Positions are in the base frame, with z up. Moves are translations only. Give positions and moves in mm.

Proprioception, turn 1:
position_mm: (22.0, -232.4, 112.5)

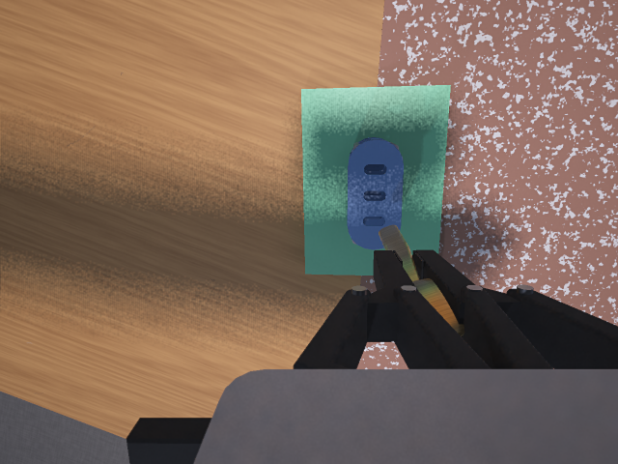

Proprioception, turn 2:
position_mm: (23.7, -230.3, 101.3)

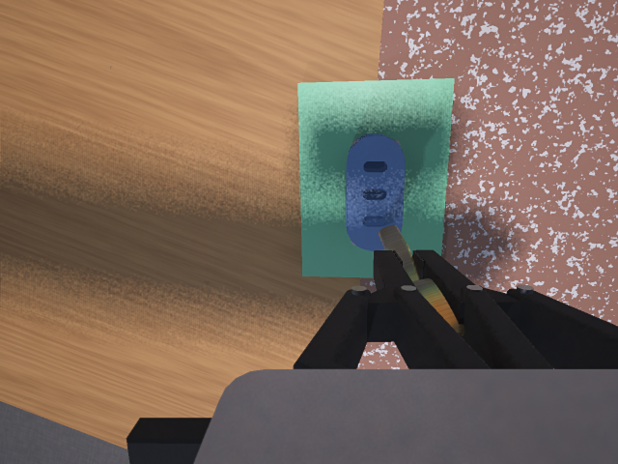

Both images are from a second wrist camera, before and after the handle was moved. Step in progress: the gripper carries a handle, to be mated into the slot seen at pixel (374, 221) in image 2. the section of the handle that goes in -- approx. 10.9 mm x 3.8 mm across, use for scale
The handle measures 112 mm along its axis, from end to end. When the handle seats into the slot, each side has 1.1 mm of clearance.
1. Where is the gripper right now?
(23.7, -230.3, 101.3)
